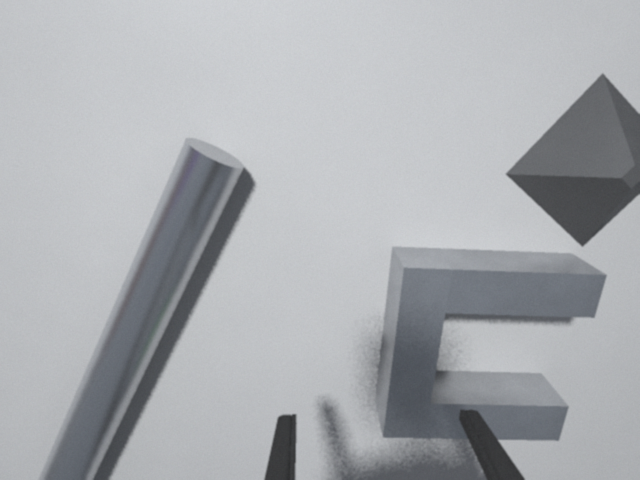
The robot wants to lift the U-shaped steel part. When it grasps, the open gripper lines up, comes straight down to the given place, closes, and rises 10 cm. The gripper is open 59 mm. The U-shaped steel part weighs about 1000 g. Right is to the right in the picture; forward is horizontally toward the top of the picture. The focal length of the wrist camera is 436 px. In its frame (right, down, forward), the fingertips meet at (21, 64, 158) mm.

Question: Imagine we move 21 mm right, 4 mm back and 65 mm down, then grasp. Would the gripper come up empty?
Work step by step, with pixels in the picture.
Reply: Open fingertips: (340, 332) and (456, 330)
Their height above the table: 8 mm
Way in: clear.
The fingers overlap it by 19 mm from their tips.
Width at the pads: 21 mm
Once gripped, the pads press on it head-on.
Weight: about 1000 g
Center of mass: (462, 345), 29 mm horizontally from the middle of where it's gripped
The pads can hold that.
Answer: No.

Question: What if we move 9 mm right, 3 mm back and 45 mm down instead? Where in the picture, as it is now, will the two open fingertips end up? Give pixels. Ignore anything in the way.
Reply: (317, 353) and (444, 350)

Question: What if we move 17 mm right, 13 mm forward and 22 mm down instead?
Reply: (339, 351) and (485, 348)

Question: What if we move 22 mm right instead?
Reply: (358, 416) and (519, 412)

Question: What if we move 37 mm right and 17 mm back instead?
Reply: (396, 452) and (551, 447)

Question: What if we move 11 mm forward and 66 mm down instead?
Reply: (298, 304) and (417, 301)

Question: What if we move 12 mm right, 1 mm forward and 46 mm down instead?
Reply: (325, 344) and (452, 342)

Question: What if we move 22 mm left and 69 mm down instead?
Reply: (256, 321) and (371, 319)
